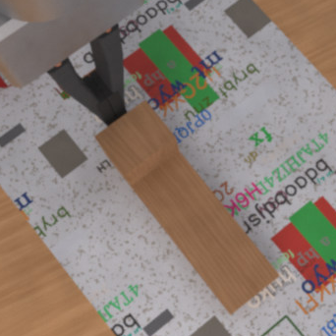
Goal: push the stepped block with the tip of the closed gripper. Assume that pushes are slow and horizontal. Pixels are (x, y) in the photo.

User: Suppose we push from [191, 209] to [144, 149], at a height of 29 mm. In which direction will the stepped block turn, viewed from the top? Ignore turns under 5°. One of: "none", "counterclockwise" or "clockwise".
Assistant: none
